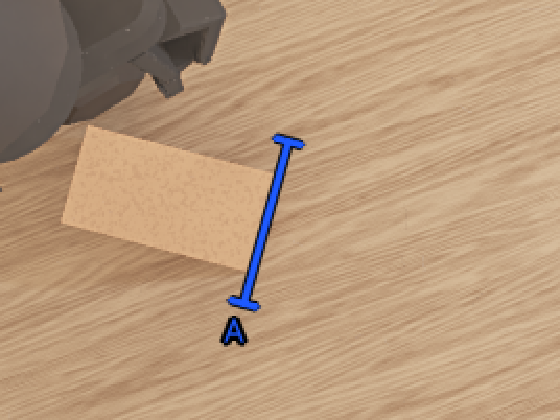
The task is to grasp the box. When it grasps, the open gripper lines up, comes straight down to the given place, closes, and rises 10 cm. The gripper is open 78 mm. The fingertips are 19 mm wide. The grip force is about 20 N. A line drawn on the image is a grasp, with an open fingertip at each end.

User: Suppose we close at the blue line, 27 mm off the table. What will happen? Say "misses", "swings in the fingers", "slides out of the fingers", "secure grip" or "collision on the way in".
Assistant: secure grip
